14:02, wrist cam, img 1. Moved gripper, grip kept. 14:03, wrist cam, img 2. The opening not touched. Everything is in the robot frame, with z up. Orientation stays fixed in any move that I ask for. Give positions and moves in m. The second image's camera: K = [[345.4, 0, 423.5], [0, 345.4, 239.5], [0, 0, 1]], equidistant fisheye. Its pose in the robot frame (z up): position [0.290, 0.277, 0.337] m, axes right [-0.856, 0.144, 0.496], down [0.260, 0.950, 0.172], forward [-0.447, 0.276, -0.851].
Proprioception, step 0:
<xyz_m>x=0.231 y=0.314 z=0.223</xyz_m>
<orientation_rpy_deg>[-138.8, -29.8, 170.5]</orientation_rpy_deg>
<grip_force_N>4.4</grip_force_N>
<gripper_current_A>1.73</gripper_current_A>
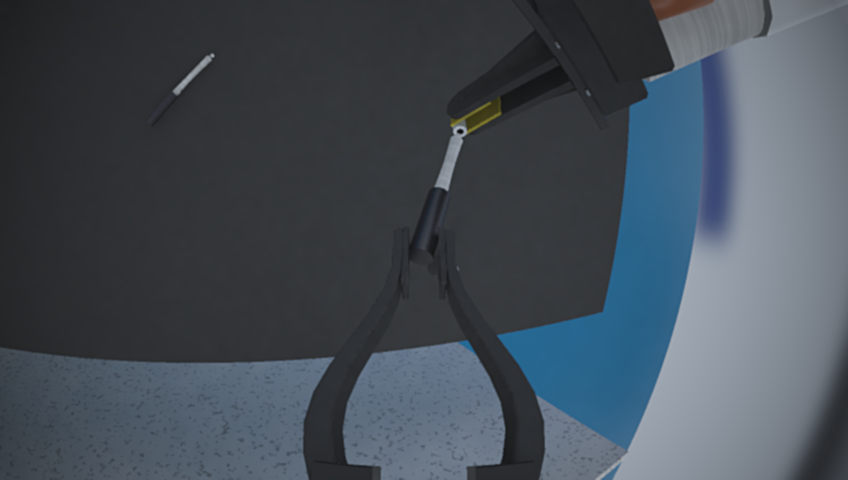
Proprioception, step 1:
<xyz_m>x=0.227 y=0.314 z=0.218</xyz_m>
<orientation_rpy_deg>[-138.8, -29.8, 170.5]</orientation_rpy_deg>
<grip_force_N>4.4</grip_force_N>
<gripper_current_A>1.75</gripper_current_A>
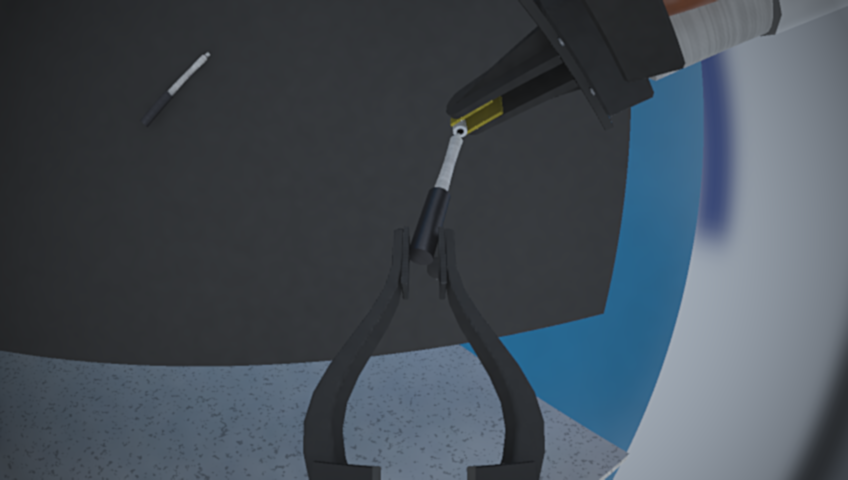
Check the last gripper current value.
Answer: 1.75 A
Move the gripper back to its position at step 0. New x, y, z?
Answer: x=0.231 y=0.314 z=0.223
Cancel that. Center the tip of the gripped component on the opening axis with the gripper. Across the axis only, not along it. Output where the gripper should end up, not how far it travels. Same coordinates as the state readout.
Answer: x=0.225 y=0.315 z=0.218
